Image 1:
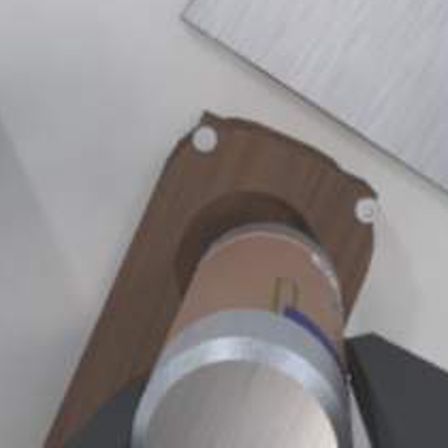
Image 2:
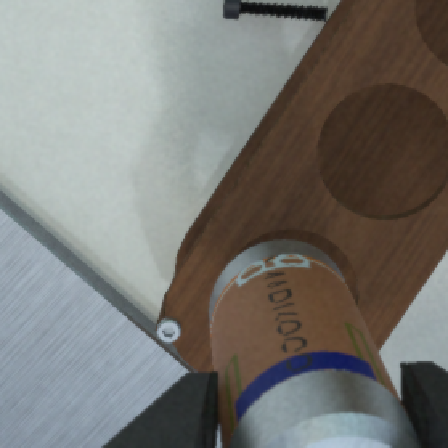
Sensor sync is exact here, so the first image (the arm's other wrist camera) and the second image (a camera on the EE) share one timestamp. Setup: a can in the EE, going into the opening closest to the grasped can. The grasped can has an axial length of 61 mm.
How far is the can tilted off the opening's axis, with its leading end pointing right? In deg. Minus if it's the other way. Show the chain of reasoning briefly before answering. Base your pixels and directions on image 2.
Leading end at (278, 303)
30 mm back along its center line: (301, 389)
If it were straight, that would be at (281, 389)
The difference has a component of 20.0 px right
At about 5.73 px/mm, that's 20.0 / 5.73 = 3.5 mm
Its rear end leans asin(3.5 / 30) = 7° that way, so its leading end points left
Final answer: -7

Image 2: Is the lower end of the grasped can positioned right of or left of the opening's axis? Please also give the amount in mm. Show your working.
Leading end at (278, 303), opening at (289, 296)
Gap along the axis ≈ 9.7 mm
Pushed straight in, it lands at (277, 281)
Its miss has a component of 11.8 px left
Scale that way ≈ 4.45 px/mm
Offset = 11.8 / 4.45 = 2.7 mm
Final answer: 2.7 mm left

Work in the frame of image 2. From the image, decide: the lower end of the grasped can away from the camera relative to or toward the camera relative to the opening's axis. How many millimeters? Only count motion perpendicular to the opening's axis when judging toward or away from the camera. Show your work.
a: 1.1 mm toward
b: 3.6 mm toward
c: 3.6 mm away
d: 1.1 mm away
Image 2: leading end at (278, 303), opening at (289, 296)
Image 1: leading end at (266, 294), opening at (248, 265)
Let g be the gap along the axis, d the offset away from image 2's camera, and s the offset to the right in image 2
s ≈ -2.6 mm
In image 2 it looks 1.2 mm out along the axis: 0.46 g + 0.89 d + 0.01 s = 1.2
In image 1 it looks 6.0 mm out along the axis: 0.29 g - 0.95 d + 0.1 s = 6.0
Solving: g = 9.7 mm, d = -3.6 mm
Final answer: b
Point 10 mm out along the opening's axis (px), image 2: (291, 319)
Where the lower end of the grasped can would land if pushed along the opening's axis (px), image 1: (263, 279)
